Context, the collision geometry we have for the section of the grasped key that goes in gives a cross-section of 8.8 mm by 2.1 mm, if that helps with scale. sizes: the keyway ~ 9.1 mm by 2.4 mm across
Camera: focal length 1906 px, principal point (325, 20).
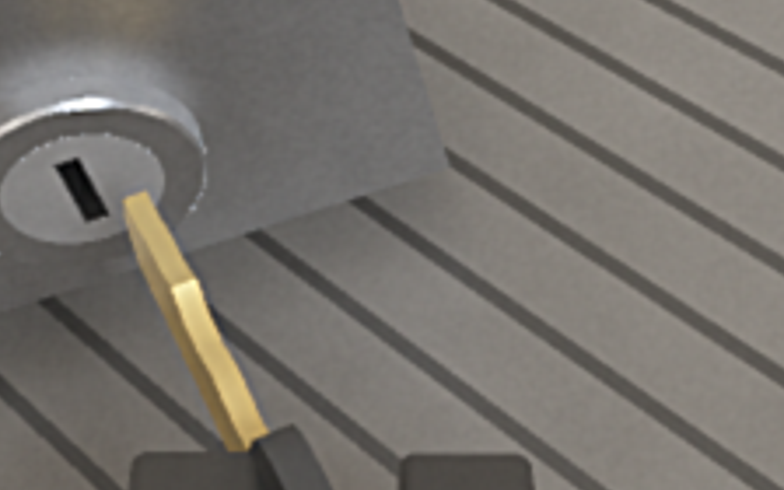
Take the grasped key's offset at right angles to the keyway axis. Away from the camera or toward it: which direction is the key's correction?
Away from the camera.

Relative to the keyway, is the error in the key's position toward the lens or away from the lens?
Toward the lens

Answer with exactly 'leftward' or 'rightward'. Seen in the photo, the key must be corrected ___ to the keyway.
leftward

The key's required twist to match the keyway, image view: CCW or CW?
CCW

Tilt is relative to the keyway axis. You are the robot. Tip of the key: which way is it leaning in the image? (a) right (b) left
b

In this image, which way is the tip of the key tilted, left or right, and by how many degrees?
Left, 13 degrees

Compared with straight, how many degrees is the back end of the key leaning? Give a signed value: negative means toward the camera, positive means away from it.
+4°

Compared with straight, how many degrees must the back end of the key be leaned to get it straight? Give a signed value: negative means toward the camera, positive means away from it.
-4°
